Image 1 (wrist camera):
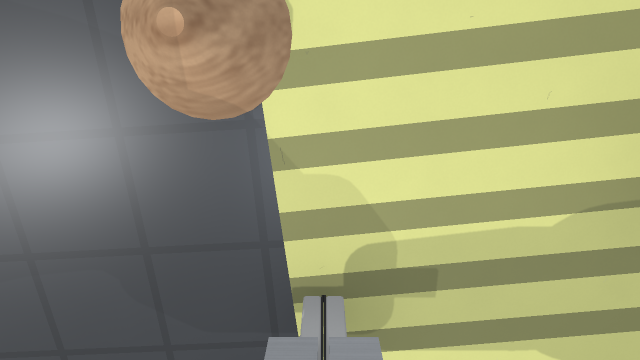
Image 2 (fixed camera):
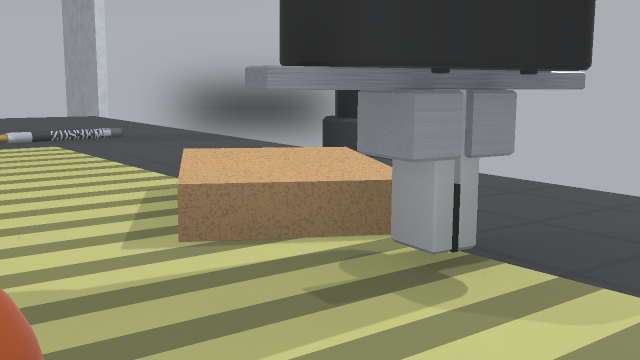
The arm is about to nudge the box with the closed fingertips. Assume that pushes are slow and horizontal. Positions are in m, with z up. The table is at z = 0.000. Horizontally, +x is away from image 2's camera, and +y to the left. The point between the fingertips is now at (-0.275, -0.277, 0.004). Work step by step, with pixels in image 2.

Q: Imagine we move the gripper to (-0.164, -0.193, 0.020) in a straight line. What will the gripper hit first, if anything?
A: Path of the gripper's tip: (432, 245) to (217, 155)
Height above the table: 0.004 m to 0.020 m
After 0.024 m, a finger hits the box at (382, 179).
Answer: The box
